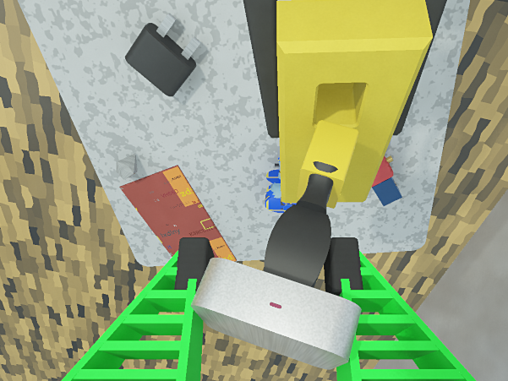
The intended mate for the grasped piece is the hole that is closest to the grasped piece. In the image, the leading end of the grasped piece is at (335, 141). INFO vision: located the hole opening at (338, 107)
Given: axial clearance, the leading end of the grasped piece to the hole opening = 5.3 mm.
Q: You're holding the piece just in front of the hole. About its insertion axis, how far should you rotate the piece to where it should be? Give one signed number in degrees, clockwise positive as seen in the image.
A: -2°
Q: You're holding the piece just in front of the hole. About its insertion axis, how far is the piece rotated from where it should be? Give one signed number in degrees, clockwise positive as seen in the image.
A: +2°
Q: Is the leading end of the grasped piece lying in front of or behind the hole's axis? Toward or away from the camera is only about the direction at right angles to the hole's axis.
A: behind
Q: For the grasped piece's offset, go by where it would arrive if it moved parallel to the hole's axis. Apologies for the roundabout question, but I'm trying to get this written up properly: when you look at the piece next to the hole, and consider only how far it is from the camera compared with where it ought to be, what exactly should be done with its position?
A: Move it closer to the camera
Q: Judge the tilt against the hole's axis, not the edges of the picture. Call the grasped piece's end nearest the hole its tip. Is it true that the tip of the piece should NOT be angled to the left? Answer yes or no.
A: no
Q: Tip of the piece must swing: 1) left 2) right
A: 1
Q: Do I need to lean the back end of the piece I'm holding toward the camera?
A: No.
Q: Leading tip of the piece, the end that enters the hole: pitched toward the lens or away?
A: Away
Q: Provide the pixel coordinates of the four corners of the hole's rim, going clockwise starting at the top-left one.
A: (318, 85), (367, 84), (356, 126), (314, 127)
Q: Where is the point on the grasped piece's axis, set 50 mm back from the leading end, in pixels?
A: (285, 287)
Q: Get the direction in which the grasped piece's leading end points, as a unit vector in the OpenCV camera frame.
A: [0.33, -0.87, 0.36]
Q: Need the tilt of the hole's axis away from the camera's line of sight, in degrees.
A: 49 deg
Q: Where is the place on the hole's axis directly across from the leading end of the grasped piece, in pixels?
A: (339, 121)
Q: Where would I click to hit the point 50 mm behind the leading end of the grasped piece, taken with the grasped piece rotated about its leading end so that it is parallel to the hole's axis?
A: (345, 297)
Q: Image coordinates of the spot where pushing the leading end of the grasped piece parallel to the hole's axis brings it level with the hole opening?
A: (334, 128)
